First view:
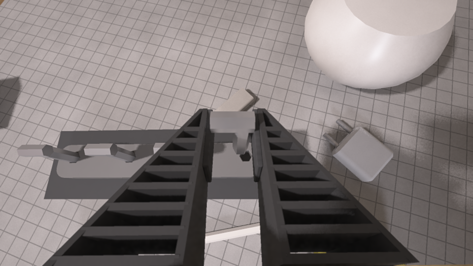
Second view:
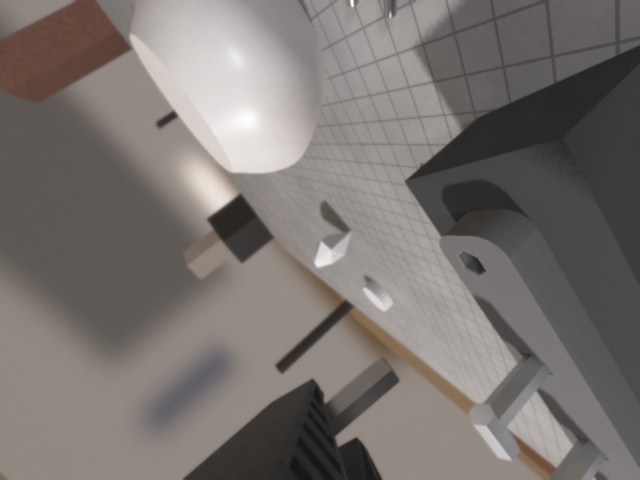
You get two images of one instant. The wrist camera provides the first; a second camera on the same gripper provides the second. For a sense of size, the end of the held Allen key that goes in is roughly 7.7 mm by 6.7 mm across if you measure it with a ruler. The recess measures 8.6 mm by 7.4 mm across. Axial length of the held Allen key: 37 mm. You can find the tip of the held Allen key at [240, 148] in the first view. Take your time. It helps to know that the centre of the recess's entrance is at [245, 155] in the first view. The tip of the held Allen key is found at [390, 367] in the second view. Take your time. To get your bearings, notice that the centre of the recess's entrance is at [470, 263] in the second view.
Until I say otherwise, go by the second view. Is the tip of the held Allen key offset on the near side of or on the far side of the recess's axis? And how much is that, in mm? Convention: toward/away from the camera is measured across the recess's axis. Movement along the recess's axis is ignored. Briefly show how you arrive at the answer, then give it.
Tip at [390, 367], recess at [470, 263]
Gap along the axis ≈ 36.4 mm
Pushed straight in, it lands at [483, 272]
Its miss has a component of 0.9 px to the near side
Scale that way ≈ 1.76 px/mm
Offset = 0.9 / 1.76 = 0.5 mm
Answer: Near side, 0.5 mm

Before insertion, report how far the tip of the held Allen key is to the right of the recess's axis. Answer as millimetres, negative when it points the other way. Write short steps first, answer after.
Tip at [390, 367], recess at [470, 263]
Gap along the axis ≈ 36.4 mm
Pushed straight in, it lands at [483, 272]
Its miss has a component of 15.6 px right
Scale that way ≈ 3.94 px/mm
Offset = 15.6 / 3.94 = 4.0 mm
Answer: +4.0

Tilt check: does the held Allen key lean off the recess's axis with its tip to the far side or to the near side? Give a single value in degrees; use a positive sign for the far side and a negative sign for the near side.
-1
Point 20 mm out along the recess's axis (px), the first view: [245, 149]
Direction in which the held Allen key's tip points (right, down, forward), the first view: [-0.01, 0.35, 0.94]
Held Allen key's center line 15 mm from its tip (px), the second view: [343, 407]
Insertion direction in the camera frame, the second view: [0.75, -0.63, 0.21]
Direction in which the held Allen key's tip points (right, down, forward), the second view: [0.80, -0.58, 0.15]
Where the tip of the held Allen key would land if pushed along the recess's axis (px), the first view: [241, 159]
